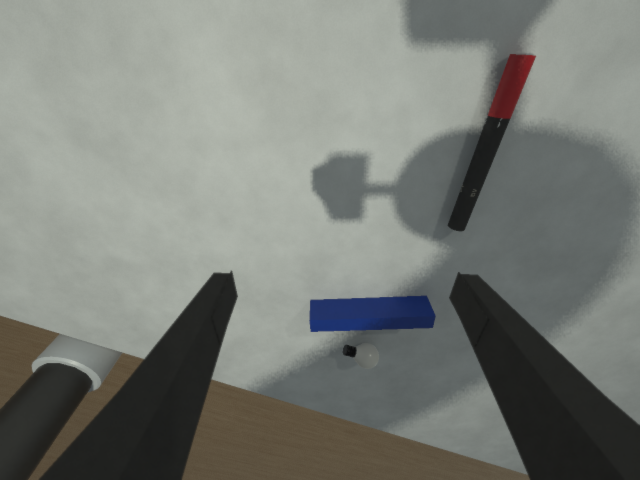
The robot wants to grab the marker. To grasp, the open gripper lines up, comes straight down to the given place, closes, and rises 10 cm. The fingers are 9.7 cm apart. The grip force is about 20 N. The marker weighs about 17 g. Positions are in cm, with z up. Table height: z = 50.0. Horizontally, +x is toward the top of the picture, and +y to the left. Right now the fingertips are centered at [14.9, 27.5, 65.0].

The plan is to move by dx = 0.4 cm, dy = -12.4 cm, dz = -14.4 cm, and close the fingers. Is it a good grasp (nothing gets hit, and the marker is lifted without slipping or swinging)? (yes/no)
yes

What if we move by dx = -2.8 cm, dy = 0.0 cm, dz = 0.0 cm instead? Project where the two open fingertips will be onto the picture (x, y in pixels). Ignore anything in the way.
[244, 325] and [438, 326]

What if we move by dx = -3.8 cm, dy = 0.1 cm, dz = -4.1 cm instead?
[260, 284] and [411, 285]

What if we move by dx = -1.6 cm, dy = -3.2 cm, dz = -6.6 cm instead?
[311, 235] and [456, 236]

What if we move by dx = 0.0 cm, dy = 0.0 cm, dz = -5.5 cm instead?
[258, 222] and [418, 223]

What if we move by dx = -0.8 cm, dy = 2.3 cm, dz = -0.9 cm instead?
[196, 283] and [395, 284]

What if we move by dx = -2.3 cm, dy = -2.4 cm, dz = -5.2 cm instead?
[298, 256] and [448, 256]

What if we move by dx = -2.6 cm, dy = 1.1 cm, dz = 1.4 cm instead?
[213, 346] and [426, 347]

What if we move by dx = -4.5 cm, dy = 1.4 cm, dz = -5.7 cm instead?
[246, 276] and [384, 277]
